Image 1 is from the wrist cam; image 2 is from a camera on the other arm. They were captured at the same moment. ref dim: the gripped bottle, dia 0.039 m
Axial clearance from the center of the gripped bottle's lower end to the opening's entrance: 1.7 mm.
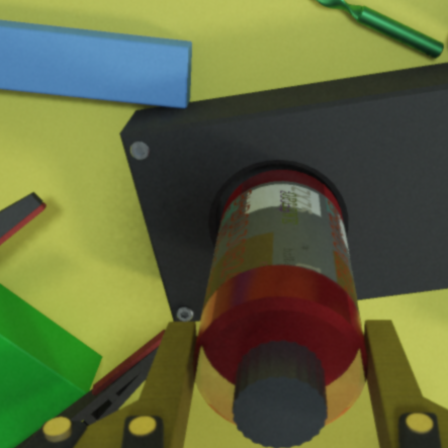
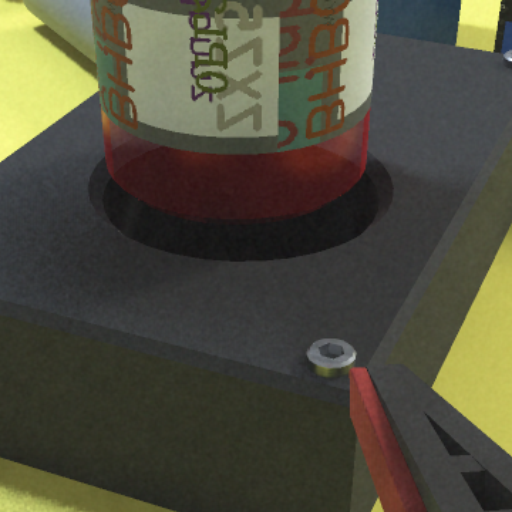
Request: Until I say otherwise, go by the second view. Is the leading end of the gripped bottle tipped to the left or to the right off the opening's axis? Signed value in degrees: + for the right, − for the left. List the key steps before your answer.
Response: Leading end at [236, 166]
20 mm back along its center line: [235, 35]
If it were straight, that would be at [236, 34]
The difference has a component of 0.7 px to the left
At about 7.17 px/mm, that's 0.7 / 7.17 = 0.1 mm
Its back end leans asin(0.1 / 20) = 0° that way
Final answer: 0
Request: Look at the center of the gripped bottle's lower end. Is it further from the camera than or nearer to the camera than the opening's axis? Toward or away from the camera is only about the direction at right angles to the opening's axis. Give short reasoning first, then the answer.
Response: The second view: leading end at [236, 166], opening at [241, 182]
The first view: leading end at [282, 224], opening at [278, 226]
Let g be the gap along the axis, d the offset away from the second view's camera, and s the offset to the right in the second view
s ≈ -0.7 mm
In the second view it looks 2.3 mm out along the axis: 0.89 g + 0.45 d = 2.3
In the first view it looks 1.1 mm across the axis (right is positive): 0.84 d + 0.54 s = 1.1
Solving: g = 1.7 mm, d = 1.8 mm
Final answer: Further
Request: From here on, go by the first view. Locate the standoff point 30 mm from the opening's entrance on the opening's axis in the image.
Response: [278, 272]
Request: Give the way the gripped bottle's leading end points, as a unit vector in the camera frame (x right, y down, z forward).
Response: [0.00, -0.50, 0.87]
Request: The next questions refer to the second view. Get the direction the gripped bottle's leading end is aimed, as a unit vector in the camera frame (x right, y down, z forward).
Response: [-0.02, 0.77, 0.64]
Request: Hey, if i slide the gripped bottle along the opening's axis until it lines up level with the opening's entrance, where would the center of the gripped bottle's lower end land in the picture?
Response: [237, 176]
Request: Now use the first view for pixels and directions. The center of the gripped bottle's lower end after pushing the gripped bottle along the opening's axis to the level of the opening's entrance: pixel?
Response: [282, 222]
